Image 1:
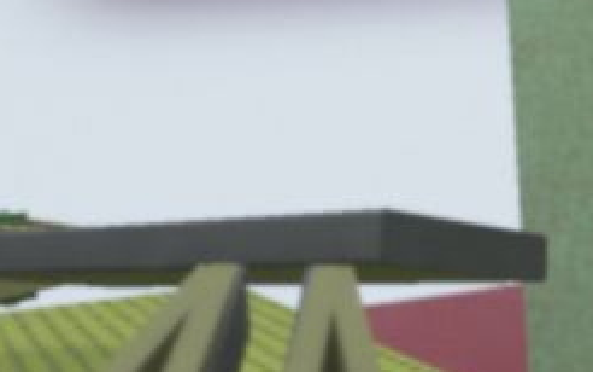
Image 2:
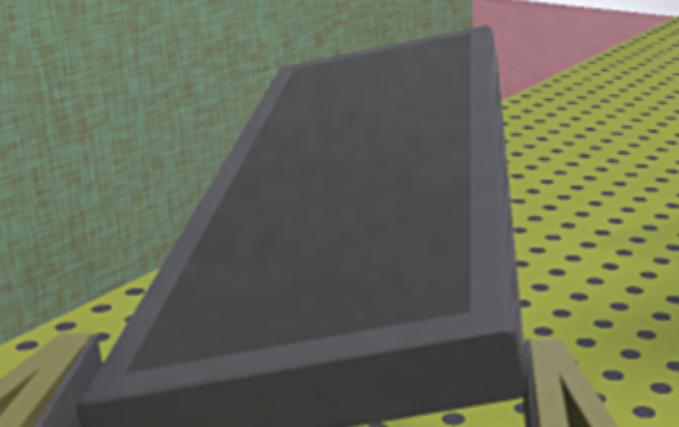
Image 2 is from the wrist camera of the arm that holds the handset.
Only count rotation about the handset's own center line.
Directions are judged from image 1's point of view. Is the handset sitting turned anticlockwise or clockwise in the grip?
Clockwise
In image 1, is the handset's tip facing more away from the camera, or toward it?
Toward
